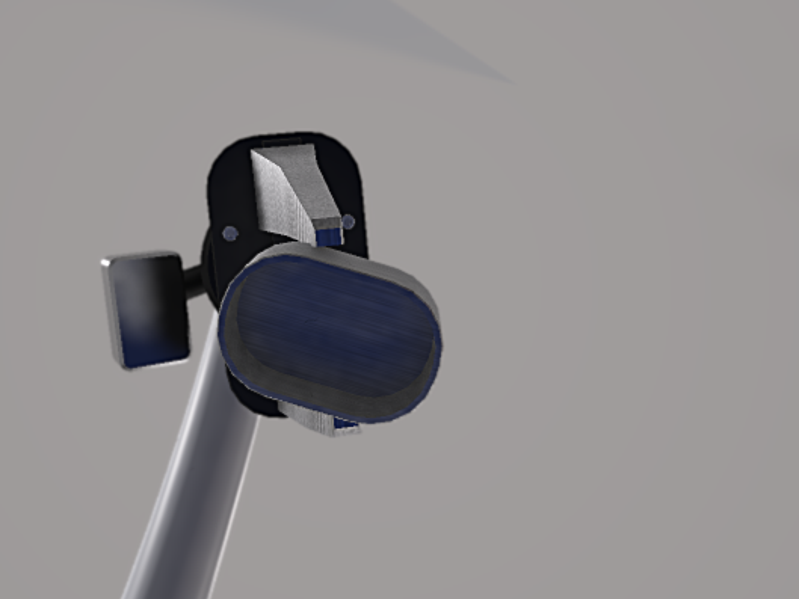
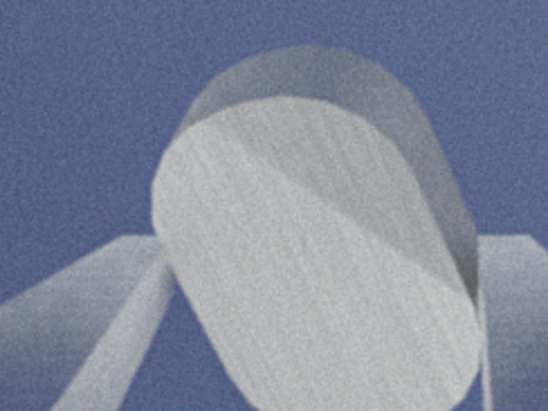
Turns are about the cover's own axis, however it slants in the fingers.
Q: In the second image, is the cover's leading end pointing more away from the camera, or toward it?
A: Away
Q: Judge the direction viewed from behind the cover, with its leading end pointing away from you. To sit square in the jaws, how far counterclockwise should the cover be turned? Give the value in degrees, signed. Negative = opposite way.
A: -22
